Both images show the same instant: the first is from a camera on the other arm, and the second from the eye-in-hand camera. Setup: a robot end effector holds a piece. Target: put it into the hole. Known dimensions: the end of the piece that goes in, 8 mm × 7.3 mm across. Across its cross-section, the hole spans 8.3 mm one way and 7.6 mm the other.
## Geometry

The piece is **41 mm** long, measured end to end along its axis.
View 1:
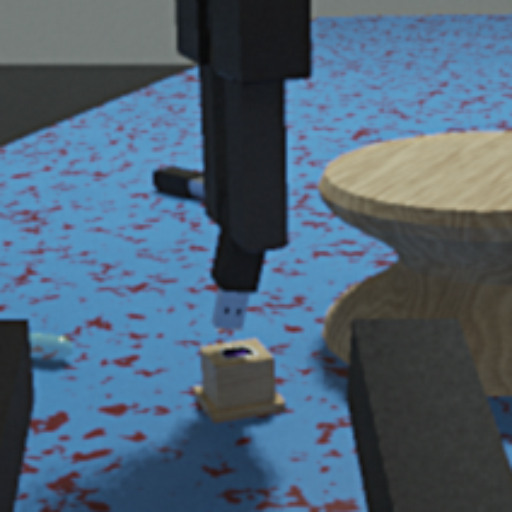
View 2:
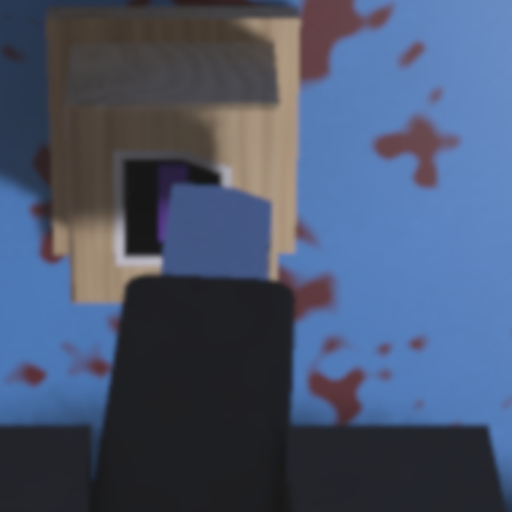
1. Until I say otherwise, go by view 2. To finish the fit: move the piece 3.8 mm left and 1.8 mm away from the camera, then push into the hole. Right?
Not yet. Swing the piece's rear end 5° right and 13° towards the camera, pivoting on its tip. Then make that move, and push it straight in.

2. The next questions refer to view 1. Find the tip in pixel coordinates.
(225, 325)

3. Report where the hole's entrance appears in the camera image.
(236, 351)

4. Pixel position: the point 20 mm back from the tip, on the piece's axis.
(238, 258)

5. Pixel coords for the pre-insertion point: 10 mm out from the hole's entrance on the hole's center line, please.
(234, 318)

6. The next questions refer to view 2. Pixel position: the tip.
(222, 227)

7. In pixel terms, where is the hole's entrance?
(172, 208)

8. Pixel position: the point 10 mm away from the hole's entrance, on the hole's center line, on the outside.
(172, 267)

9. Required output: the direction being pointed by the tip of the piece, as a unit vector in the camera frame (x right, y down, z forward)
[0.08, -0.67, 0.74]

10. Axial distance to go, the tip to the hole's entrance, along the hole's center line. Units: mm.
7.1 mm

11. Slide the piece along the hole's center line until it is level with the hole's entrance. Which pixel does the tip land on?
(221, 186)

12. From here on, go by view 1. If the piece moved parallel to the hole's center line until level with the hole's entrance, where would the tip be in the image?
(226, 348)

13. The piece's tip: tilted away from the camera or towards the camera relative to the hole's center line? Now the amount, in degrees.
Away, 1°

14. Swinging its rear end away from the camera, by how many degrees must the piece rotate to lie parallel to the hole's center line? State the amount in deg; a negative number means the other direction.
1

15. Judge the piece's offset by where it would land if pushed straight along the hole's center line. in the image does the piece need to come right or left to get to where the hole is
right

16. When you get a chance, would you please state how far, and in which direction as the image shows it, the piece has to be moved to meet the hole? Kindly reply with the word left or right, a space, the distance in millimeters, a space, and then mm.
right 2.8 mm
